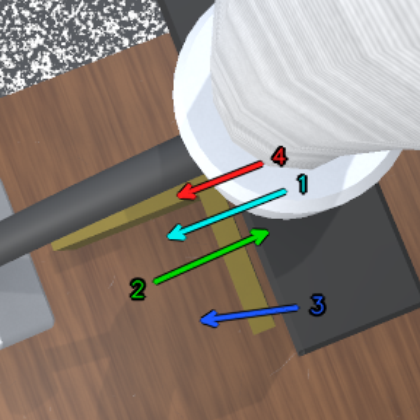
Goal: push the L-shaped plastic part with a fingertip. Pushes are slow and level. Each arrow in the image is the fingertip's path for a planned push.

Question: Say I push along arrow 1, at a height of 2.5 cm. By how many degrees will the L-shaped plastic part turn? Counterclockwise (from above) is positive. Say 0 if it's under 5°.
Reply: 0
